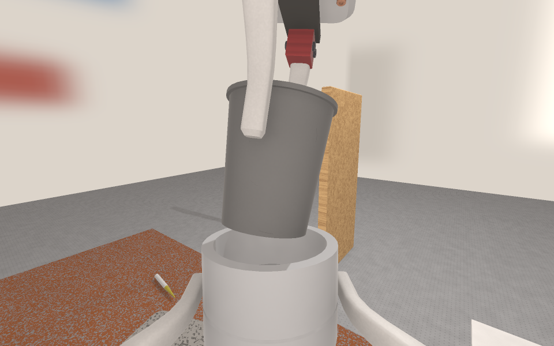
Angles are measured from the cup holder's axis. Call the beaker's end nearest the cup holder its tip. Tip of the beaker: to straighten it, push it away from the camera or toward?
Away

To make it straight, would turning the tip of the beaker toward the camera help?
No

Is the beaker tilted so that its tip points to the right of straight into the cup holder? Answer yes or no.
no

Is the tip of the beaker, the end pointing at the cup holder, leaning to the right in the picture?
No

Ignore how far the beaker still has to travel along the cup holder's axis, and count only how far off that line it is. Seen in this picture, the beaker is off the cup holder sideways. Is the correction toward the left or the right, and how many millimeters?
Toward the right, 2.9 mm

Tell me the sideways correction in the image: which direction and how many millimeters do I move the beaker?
Right, 2.9 mm

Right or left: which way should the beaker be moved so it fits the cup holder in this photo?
right
